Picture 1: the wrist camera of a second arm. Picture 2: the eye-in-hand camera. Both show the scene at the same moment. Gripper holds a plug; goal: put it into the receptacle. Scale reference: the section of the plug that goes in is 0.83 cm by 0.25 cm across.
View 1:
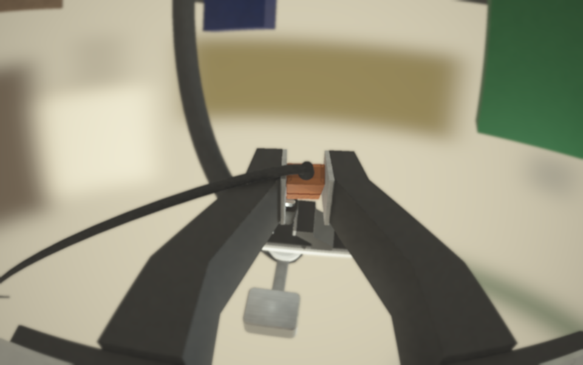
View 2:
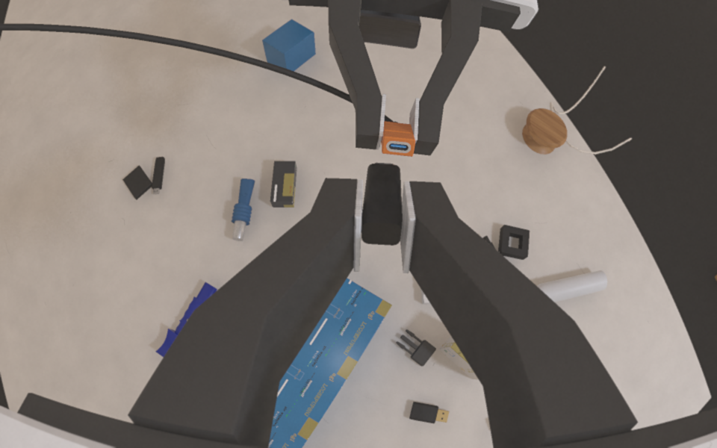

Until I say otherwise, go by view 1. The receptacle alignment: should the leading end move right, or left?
Right
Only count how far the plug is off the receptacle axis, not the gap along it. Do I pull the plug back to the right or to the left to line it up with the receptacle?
right
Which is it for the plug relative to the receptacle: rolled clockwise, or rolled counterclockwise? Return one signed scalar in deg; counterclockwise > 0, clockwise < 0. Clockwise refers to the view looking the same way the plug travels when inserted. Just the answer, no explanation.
4
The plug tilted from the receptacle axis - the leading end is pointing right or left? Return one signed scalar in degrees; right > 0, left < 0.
2
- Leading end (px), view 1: (286, 200)
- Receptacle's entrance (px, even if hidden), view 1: (303, 190)
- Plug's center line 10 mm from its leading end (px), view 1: (285, 205)
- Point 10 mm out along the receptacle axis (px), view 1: (302, 195)
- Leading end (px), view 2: (384, 165)
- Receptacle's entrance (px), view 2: (398, 147)
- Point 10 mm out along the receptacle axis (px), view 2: (400, 155)
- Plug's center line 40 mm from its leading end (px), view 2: (381, 219)
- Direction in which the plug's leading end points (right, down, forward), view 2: [0.07, -0.53, 0.84]
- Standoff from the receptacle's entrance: 21.1 mm
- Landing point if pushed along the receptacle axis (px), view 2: (382, 145)
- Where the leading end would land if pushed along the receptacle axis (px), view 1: (286, 189)
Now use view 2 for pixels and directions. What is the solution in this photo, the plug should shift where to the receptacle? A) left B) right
B
